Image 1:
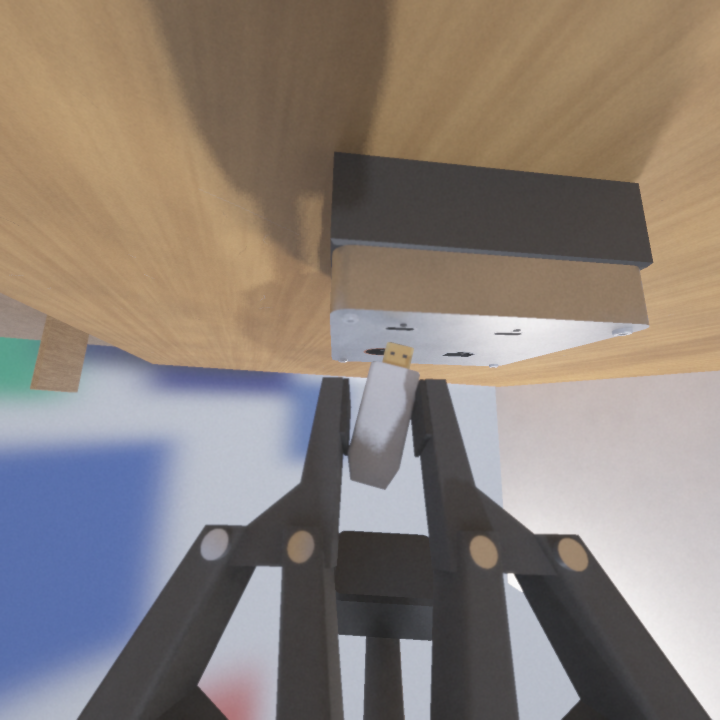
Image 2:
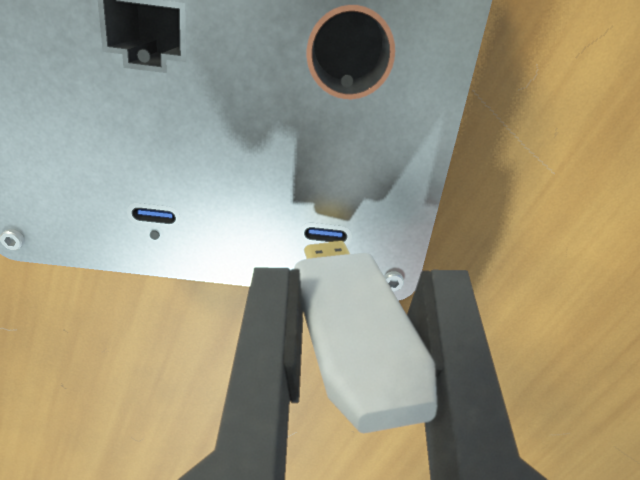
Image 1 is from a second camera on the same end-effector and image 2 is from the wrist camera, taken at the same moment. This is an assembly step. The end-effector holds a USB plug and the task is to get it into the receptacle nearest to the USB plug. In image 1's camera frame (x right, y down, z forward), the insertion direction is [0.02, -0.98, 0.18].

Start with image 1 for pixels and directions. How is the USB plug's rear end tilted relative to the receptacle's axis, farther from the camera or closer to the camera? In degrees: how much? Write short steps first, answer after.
If it were straight, the USB plug would be seen about 77° from end-on
It's seen about 73° from end-on
Its rear end leans 77 - 73 = 4° closer to the camera, so its tip points farther from the camera
Answer: closer, 4°
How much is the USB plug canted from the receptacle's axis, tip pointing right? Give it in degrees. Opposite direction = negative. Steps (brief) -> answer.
Tip at (400, 345)
30 mm back along its center line: (376, 446)
If it were straight, that would be at (401, 449)
The difference has a component of 24.5 px left
At about 3.61 px/mm, that's 24.5 / 3.61 = 6.8 mm
Its rear end leans asin(6.8 / 30) = 13° that way, so its tip points right
Answer: 13
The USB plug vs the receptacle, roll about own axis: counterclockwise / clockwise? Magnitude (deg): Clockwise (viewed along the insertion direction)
counterclockwise, 6°
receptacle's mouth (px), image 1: (399, 328)
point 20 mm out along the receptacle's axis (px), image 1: (400, 395)
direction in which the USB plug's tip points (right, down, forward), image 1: [0.25, -0.95, 0.20]
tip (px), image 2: (324, 247)
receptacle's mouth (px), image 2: (325, 235)
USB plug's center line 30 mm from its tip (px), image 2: (372, 359)
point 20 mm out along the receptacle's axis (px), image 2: (324, 292)
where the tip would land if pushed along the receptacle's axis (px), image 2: (324, 234)
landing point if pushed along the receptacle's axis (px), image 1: (400, 328)
